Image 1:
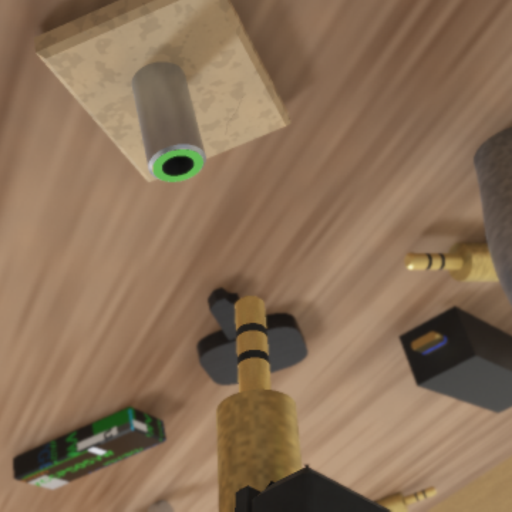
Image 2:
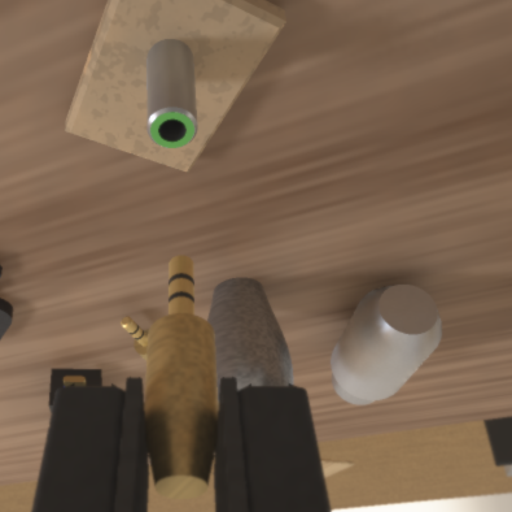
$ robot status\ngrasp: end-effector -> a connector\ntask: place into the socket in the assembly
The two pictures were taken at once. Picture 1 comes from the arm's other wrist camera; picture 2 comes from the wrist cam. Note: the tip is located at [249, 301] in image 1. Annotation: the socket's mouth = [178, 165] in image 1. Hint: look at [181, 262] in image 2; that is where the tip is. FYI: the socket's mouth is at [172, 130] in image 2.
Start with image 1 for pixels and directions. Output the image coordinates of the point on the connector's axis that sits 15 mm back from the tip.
[256, 418]
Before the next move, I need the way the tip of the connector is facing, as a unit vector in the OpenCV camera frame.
[-0.08, -0.71, 0.70]
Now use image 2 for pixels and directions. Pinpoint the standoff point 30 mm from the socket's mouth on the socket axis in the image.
[177, 305]
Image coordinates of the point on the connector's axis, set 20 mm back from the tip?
[181, 373]
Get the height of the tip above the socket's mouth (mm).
19.0
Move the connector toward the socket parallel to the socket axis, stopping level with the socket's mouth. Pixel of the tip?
[177, 162]
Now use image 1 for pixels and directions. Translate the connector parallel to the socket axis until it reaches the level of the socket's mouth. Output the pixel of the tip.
[216, 176]
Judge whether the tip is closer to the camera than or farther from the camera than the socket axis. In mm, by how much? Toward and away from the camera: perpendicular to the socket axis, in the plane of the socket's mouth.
4.2 mm farther
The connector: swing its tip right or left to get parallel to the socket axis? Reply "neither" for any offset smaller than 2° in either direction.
left
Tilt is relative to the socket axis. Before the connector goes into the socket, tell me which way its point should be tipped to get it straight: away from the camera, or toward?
Toward
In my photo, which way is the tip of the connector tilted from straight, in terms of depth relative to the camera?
Away from the camera
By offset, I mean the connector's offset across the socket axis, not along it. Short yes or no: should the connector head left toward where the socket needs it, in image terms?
Yes
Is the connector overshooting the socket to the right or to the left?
right
